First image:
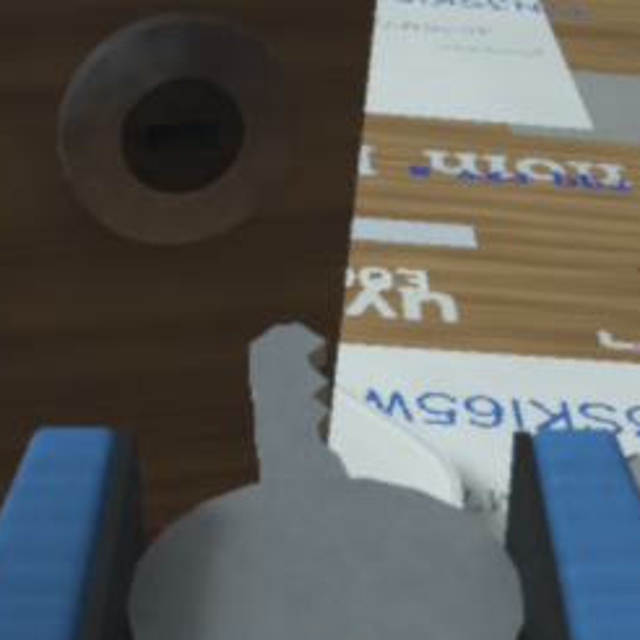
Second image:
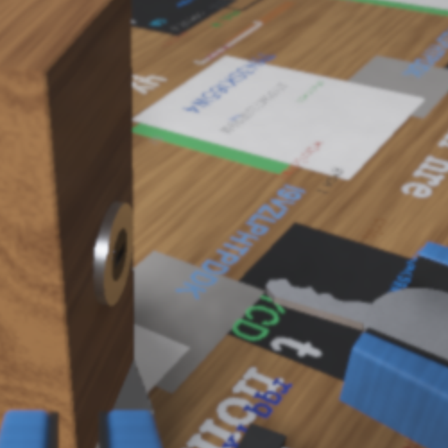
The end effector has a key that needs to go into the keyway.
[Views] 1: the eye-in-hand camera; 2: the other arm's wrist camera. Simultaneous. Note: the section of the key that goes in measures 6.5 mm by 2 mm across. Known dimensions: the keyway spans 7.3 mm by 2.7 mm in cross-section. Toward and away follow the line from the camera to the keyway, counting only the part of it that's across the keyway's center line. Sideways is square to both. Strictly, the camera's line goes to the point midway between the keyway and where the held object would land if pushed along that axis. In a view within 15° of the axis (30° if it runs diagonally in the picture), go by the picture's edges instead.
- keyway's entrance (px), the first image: (183, 136)
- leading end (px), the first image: (287, 335)
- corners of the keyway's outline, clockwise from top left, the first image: (147, 125), (219, 122), (217, 147), (146, 151)
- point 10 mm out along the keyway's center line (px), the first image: (210, 179)
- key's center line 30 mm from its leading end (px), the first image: (320, 569)
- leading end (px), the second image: (267, 286)
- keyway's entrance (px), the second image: (119, 254)
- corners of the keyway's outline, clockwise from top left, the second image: (124, 241), (124, 251), (115, 268), (114, 258)
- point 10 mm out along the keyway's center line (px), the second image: (161, 261)
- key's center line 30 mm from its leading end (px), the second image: (406, 328)
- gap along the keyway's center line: 34.2 mm
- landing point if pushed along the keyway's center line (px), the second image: (119, 263)
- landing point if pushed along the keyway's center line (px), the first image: (182, 160)
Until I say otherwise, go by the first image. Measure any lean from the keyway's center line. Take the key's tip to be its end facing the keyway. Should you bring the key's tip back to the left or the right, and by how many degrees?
The left, 11°
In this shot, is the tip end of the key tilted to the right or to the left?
It's tilted to the right.
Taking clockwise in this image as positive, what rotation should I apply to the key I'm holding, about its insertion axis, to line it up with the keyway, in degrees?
+6°
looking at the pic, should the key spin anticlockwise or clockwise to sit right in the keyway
clockwise
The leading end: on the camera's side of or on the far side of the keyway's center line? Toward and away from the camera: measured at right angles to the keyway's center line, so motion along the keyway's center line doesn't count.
far side
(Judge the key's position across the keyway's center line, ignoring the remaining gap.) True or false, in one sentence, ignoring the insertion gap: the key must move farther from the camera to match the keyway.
False, it must not move farther from the camera.
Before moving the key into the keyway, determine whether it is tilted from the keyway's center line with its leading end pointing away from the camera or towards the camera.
away
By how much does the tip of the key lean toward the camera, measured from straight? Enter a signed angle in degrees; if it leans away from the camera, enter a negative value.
-8°
